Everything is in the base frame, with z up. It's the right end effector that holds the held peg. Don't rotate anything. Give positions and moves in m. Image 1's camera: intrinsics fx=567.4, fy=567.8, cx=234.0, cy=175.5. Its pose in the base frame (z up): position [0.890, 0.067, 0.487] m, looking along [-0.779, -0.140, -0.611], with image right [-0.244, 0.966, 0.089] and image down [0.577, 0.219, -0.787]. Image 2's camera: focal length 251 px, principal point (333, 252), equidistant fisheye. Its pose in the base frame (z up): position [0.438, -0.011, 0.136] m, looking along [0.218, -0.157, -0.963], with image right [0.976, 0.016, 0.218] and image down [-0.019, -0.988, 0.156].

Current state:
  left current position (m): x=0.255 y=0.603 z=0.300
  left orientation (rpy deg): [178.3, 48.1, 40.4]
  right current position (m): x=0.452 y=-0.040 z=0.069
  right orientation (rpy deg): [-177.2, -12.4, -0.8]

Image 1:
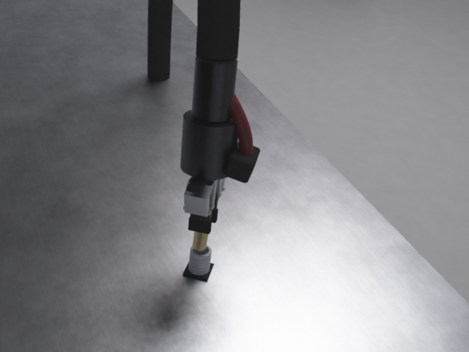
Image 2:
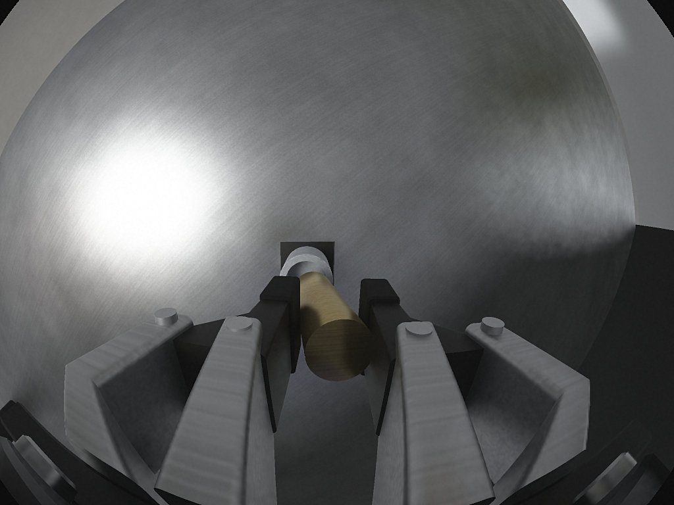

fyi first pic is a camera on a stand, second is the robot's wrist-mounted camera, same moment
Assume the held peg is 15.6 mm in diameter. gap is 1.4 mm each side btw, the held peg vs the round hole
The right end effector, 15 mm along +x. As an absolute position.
x=0.467 y=-0.040 z=0.069
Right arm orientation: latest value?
[-177.2, -12.4, -0.8]
